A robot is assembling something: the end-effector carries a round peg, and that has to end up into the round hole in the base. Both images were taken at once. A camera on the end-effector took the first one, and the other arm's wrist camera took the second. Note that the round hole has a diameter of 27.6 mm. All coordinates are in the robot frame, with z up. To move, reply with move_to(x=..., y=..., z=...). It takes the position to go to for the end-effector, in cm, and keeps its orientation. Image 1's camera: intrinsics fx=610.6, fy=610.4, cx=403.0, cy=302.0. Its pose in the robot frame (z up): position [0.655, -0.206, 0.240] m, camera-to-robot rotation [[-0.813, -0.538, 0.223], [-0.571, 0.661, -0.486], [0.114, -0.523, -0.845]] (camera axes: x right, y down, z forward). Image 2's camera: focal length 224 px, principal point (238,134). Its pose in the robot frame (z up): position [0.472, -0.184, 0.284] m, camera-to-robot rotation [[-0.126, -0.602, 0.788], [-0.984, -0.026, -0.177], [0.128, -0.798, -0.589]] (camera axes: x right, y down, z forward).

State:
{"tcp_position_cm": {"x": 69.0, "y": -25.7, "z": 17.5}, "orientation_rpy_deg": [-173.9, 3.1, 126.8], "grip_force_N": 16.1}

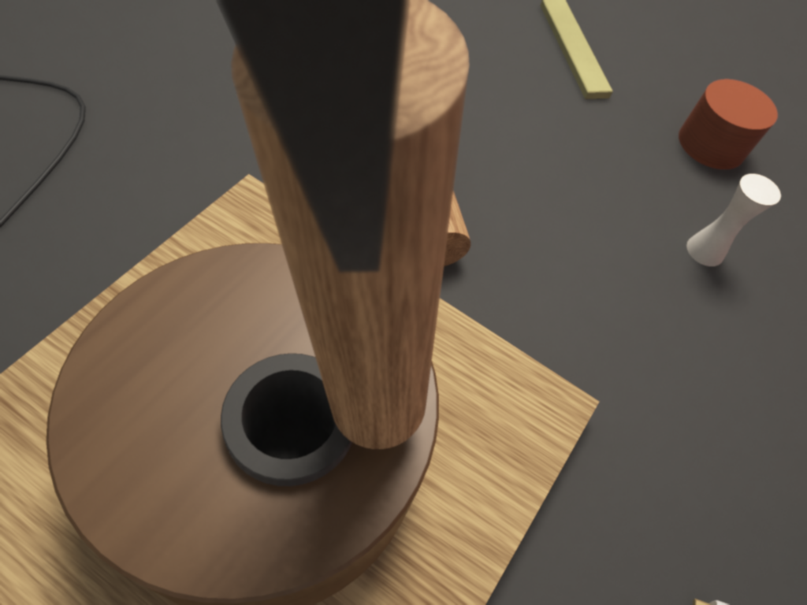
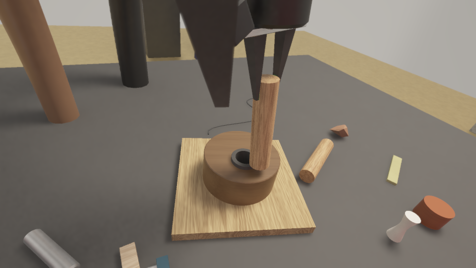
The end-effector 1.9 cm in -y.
move_to(x=69.0, y=-27.6, z=17.5)
